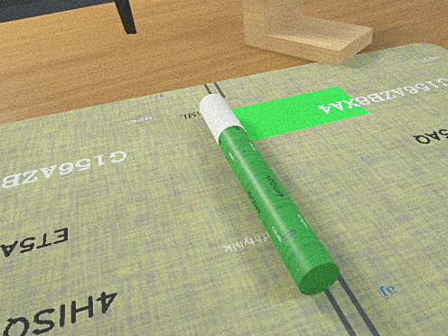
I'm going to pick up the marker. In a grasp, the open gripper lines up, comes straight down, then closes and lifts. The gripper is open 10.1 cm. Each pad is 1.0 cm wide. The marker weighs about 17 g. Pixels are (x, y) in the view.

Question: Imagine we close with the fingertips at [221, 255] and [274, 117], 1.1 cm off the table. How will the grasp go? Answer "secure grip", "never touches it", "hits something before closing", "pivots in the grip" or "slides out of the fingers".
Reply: slides out of the fingers
